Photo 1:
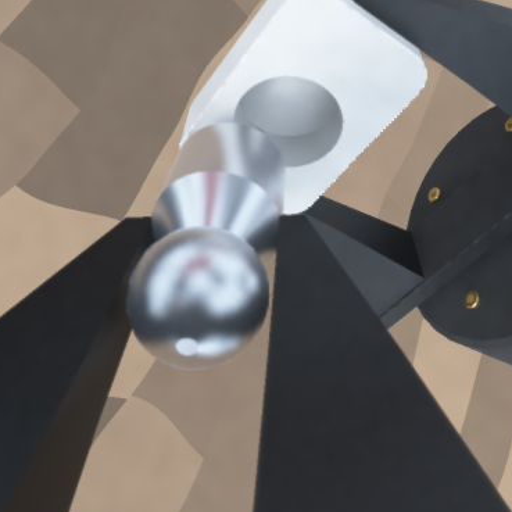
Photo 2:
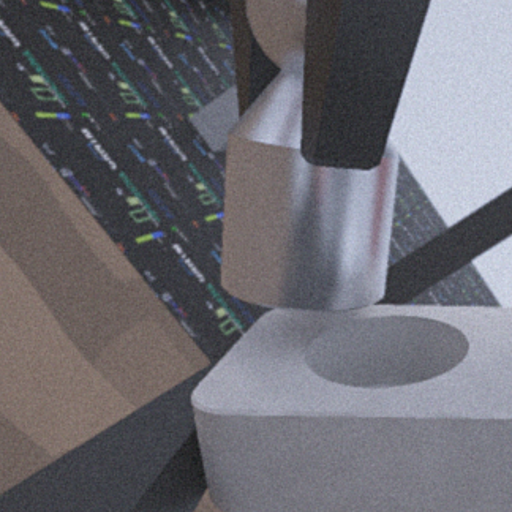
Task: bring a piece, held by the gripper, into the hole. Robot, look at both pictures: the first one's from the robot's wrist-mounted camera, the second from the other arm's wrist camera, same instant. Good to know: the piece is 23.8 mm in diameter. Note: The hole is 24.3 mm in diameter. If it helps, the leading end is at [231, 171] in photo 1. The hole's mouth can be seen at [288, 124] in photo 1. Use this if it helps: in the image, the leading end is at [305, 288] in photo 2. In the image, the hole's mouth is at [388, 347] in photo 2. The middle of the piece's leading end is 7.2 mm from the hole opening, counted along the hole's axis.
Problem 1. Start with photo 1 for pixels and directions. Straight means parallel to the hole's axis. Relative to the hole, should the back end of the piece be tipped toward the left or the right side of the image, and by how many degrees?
Toward the right side, 2 degrees

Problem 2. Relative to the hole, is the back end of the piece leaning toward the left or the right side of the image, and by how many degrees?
Toward the left side, 2 degrees
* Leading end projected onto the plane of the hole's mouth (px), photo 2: [309, 330]
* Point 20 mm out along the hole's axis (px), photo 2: [381, 219]

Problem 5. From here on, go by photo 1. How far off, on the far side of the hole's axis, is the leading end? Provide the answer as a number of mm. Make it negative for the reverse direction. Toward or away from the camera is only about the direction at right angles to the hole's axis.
9.1

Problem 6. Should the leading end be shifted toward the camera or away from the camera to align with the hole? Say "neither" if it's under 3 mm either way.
Toward
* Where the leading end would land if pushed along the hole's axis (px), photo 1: [234, 152]
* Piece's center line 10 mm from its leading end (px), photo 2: [310, 225]
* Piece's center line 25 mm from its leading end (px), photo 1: [214, 237]

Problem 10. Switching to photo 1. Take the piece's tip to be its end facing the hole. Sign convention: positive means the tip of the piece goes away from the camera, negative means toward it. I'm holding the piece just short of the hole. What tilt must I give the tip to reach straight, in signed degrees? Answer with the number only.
-10
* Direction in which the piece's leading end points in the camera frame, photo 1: [-0.04, -0.42, 0.91]
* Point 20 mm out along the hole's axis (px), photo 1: [287, 181]

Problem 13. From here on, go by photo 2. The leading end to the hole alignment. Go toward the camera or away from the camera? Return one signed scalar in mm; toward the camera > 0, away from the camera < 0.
9.1

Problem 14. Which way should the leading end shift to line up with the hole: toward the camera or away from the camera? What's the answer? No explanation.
Toward

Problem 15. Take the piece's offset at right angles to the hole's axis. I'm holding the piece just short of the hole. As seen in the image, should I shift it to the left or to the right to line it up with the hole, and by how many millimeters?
To the right, 11.6 mm

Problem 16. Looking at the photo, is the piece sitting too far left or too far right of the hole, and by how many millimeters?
Too far left, 11.6 mm
